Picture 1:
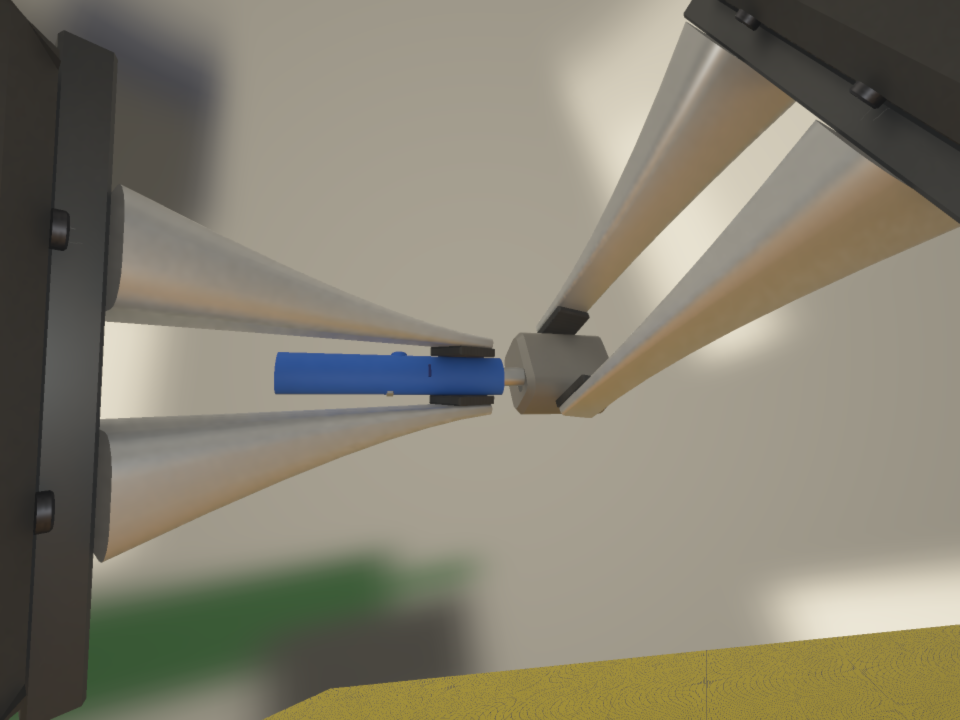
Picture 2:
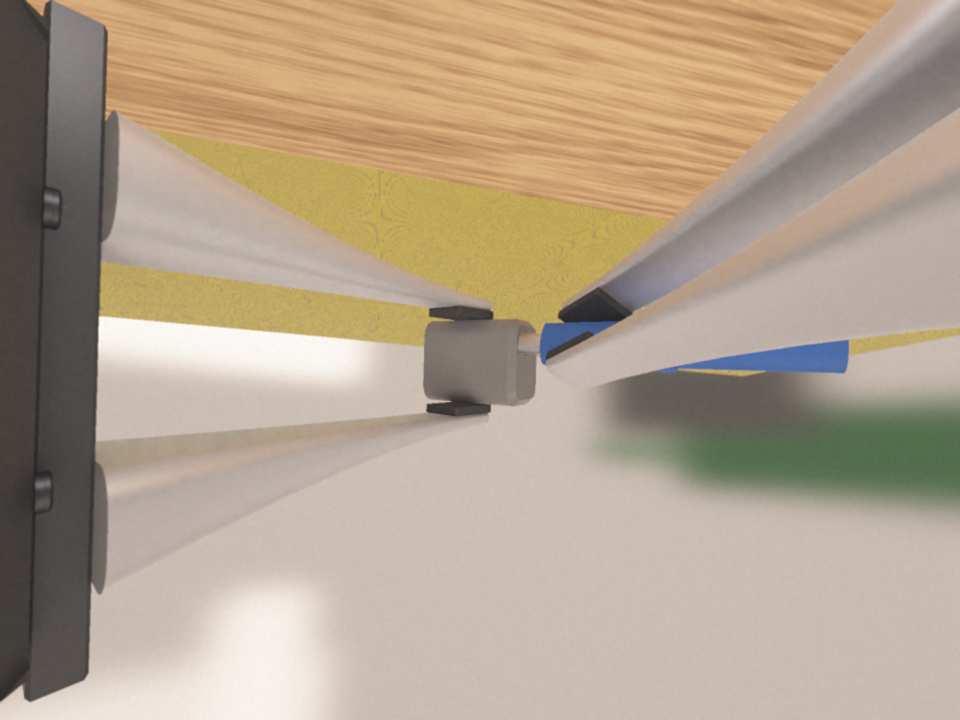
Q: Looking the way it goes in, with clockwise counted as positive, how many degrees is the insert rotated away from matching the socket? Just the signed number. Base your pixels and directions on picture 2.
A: +16
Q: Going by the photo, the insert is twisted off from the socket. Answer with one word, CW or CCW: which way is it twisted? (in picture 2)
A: CW
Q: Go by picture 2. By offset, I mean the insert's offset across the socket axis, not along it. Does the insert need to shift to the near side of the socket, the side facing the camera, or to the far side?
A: far
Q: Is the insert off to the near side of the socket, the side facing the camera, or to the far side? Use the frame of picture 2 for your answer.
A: near
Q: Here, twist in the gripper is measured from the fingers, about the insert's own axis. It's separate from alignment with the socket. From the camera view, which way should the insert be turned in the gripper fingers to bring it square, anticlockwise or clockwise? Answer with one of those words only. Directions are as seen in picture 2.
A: clockwise
